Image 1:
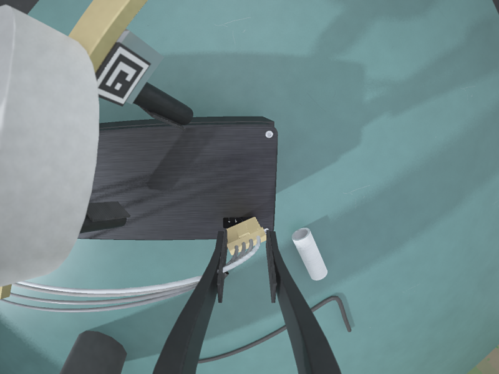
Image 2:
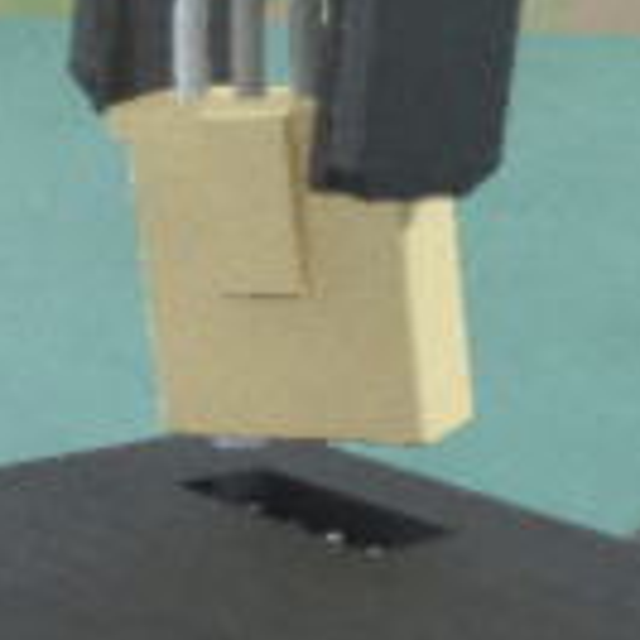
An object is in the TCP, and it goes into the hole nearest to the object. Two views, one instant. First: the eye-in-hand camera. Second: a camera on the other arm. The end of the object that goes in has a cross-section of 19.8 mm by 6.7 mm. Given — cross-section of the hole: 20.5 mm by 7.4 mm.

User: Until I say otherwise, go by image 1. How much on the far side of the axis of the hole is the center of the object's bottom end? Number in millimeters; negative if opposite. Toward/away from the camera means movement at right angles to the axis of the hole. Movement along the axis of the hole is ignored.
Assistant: 1.3

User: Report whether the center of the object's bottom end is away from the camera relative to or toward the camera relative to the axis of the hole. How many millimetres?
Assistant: away, 1.3 mm

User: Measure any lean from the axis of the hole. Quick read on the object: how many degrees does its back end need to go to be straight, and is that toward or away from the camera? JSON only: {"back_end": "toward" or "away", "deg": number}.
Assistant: {"back_end": "away", "deg": 5}

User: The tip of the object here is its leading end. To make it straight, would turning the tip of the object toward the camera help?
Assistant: Yes

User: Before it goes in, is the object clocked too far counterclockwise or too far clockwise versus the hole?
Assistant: counterclockwise

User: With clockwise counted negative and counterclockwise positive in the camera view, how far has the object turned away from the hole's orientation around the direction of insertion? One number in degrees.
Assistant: +22°

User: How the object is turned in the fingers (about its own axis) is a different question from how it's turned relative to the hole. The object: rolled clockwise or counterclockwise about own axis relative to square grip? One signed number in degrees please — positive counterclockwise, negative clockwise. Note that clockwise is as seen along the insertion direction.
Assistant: 23

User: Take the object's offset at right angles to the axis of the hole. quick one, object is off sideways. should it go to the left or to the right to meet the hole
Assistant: to the left

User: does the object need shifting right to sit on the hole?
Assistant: no

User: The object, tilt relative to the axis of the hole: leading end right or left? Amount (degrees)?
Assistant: left, 4°

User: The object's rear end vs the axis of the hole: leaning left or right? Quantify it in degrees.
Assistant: right, 4°
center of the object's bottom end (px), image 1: (242, 227)
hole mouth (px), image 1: (239, 222)
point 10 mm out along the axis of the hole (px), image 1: (240, 229)
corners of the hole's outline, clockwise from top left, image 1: (222, 217), (256, 216), (255, 227), (223, 228)
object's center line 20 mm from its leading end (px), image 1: (246, 240)
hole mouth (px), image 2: (312, 507)
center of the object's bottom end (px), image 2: (316, 426)
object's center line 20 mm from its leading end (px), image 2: (281, 120)
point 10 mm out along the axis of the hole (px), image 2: (313, 355)
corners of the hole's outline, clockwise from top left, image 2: (172, 483), (262, 465), (462, 533), (369, 554)
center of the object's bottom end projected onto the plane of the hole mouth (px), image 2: (315, 501)
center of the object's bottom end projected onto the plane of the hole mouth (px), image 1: (241, 224)
